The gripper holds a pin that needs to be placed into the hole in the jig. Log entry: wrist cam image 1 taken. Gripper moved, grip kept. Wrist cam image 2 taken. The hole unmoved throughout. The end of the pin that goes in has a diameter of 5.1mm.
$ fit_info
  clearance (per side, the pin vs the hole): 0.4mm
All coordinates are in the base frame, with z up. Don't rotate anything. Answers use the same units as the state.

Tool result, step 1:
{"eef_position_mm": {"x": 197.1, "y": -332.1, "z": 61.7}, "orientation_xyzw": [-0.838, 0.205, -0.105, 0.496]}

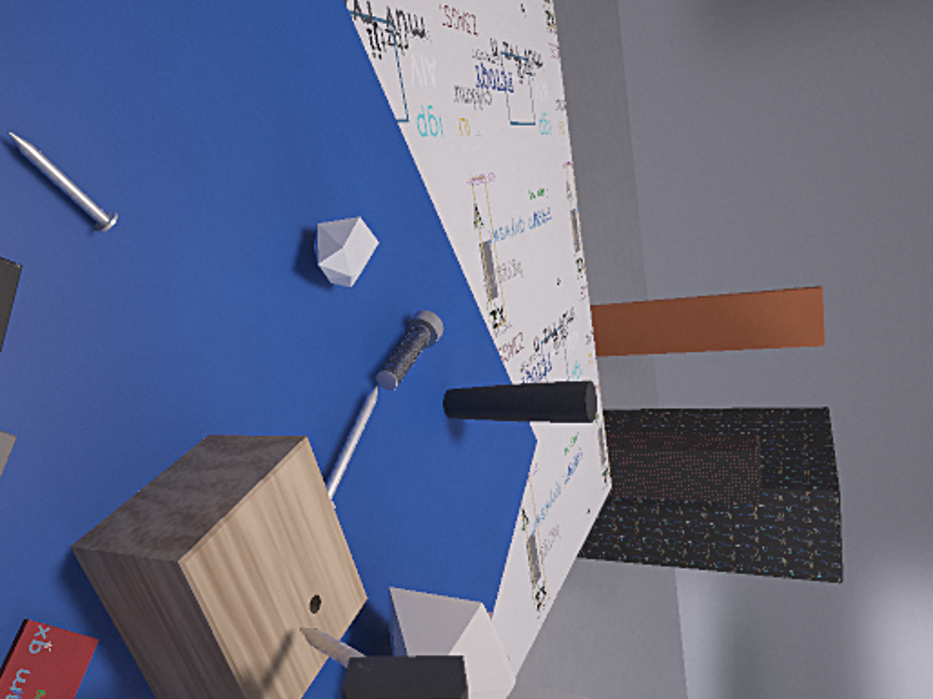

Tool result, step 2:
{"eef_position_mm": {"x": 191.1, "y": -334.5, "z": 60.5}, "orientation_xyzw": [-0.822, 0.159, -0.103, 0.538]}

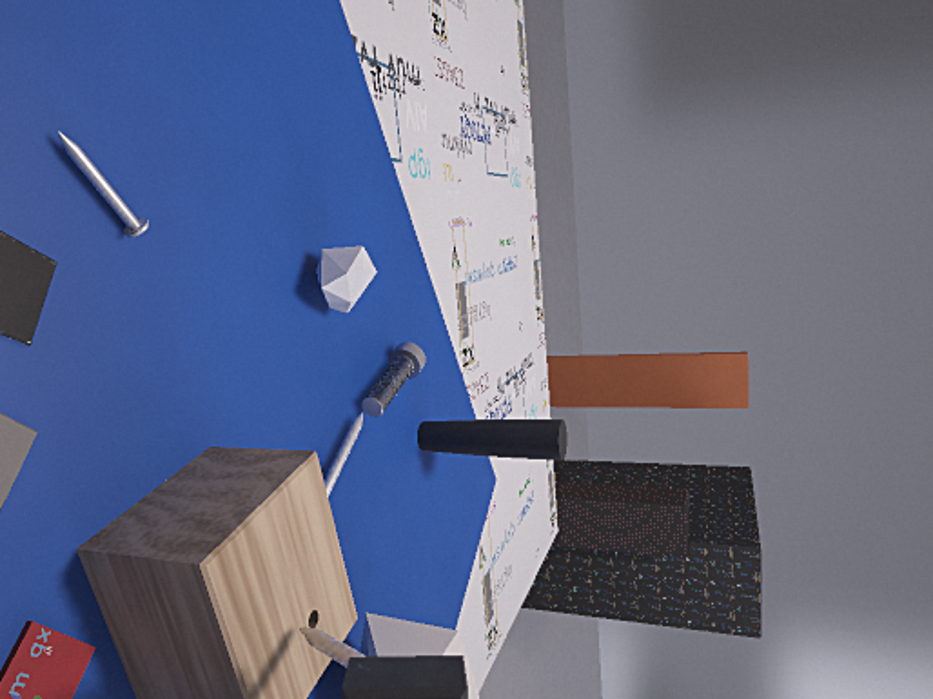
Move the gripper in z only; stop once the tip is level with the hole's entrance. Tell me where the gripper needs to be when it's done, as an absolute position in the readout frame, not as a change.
{"x": 191.1, "y": -334.5, "z": 58.1}

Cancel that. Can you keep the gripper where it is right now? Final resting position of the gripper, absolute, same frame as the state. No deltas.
{"x": 191.1, "y": -334.5, "z": 60.5}
